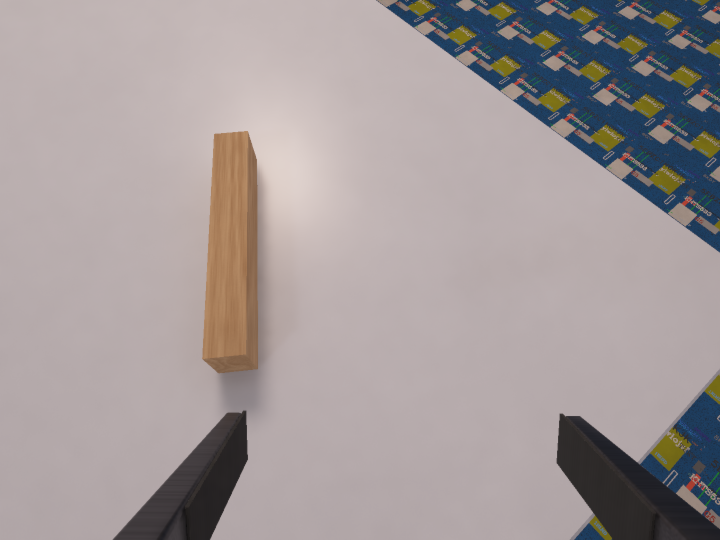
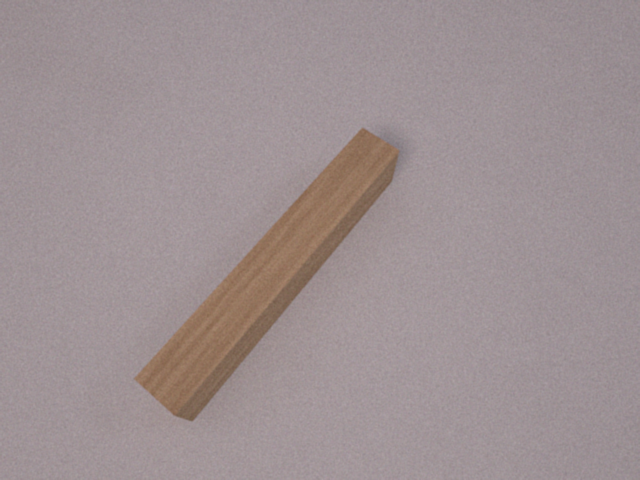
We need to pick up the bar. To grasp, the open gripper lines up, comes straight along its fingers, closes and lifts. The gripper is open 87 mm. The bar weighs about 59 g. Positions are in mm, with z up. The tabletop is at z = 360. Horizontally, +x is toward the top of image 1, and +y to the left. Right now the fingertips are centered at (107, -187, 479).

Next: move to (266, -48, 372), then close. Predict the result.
A finger hits the bar on the way in.

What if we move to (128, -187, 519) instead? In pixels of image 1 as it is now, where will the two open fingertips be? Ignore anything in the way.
(217, 311) and (605, 313)

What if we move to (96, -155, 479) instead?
(125, 477) and (446, 480)

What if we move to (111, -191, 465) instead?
(270, 425) and (549, 428)

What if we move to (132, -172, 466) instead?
(217, 360) and (479, 362)

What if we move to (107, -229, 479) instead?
(393, 434) and (706, 437)

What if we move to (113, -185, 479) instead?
(242, 412) and (546, 415)

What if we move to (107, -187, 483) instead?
(244, 432) and (562, 435)

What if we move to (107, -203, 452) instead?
(313, 445) and (574, 448)
